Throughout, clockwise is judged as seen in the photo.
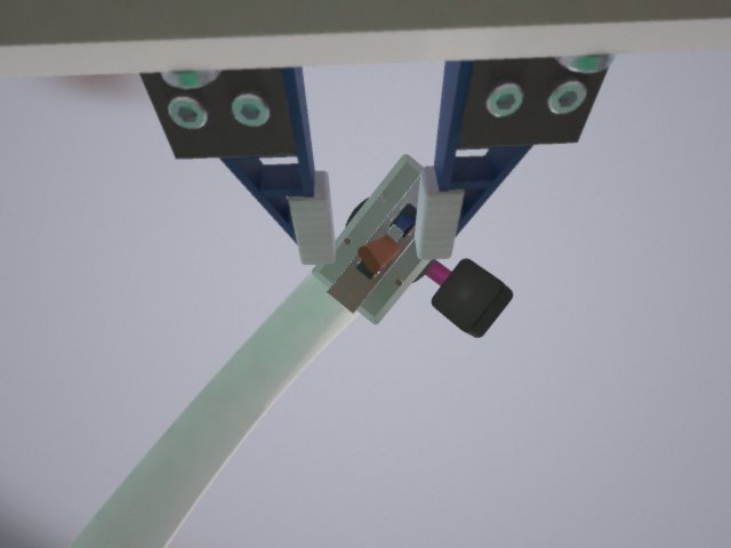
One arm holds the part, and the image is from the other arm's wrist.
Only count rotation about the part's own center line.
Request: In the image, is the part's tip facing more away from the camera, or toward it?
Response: Toward
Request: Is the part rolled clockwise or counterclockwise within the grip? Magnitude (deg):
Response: Clockwise, 17°
